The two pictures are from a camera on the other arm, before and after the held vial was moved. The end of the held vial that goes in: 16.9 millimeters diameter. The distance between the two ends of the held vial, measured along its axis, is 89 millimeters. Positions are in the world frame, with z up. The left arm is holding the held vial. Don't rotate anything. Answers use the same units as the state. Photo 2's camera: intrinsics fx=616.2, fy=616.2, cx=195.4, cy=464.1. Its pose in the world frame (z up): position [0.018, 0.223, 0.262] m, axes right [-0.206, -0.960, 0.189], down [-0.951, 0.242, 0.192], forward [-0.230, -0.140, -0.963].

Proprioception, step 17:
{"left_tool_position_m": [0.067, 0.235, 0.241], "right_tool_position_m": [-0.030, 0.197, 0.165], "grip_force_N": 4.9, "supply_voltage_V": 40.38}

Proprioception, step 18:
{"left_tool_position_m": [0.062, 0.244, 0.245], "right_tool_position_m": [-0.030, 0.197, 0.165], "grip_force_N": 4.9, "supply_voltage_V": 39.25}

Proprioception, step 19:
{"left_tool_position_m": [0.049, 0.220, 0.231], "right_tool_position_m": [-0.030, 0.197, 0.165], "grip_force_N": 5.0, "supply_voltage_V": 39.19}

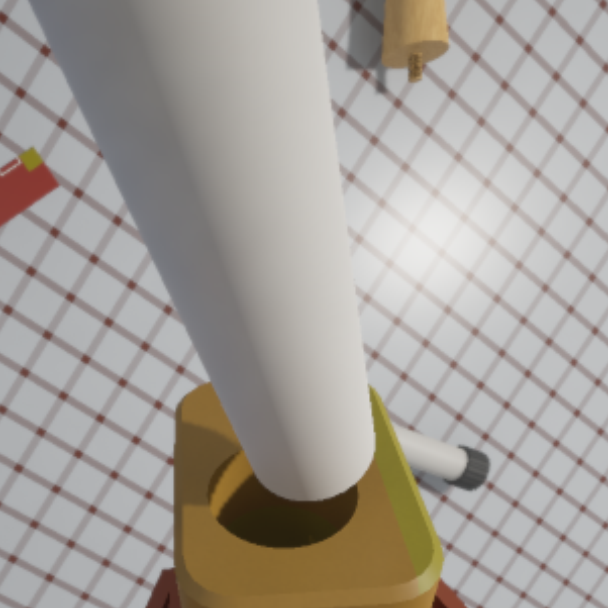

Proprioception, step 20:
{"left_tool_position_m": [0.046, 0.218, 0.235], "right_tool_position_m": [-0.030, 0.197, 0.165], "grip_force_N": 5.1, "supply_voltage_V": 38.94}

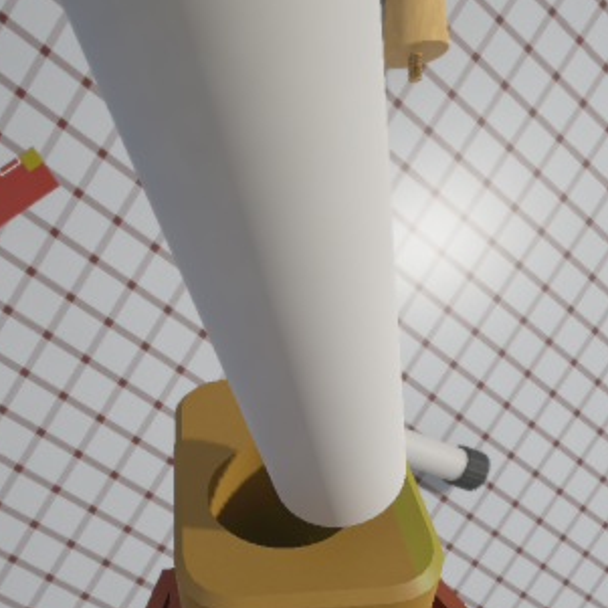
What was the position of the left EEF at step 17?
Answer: [0.067, 0.235, 0.241]
